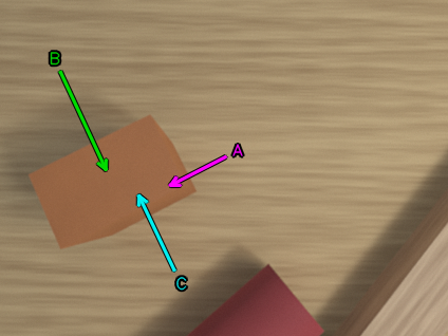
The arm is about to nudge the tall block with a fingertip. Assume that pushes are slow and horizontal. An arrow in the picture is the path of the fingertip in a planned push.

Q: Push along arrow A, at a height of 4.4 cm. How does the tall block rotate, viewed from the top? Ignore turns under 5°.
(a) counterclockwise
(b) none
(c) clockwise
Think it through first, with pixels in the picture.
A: The push goes from [225, 157] to [170, 185].
In the picture, it goes mostly left.
The center of mass is at [128, 184]. Projected to the push's height, it's at [121, 183].
The push's line passes below the center of mass.
Pushing left, below the center of mass, turns it clockwise.
Answer: c
